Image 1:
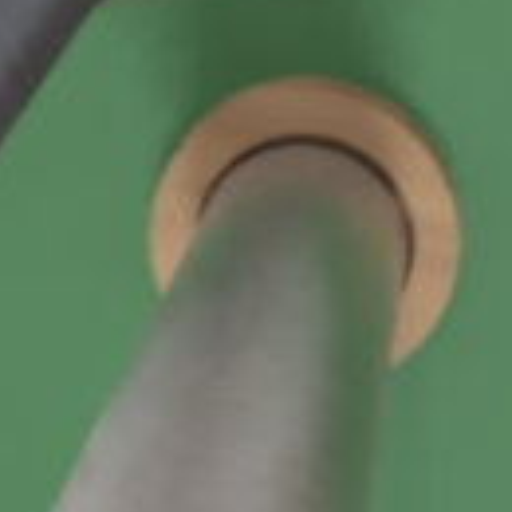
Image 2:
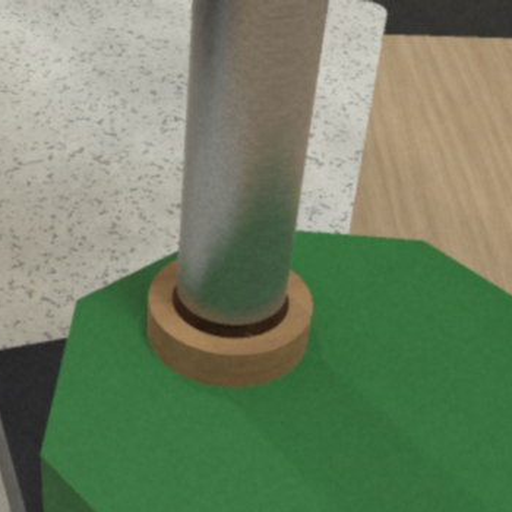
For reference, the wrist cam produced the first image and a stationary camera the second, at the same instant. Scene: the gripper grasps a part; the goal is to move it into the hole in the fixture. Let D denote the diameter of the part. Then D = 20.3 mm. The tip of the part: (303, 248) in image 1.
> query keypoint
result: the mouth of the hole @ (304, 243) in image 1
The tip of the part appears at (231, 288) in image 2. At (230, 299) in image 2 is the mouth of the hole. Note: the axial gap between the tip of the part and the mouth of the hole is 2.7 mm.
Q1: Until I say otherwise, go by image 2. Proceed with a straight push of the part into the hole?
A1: Yes. It's lined up and straight, so guide it straight in.
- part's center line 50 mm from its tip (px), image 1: (262, 378)
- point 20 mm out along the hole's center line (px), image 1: (291, 288)
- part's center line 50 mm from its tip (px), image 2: (256, 36)
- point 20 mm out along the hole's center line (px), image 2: (239, 211)
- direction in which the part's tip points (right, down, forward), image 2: [-0.01, 0.73, 0.68]
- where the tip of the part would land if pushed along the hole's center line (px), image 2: (230, 299)
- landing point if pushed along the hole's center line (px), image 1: (304, 242)
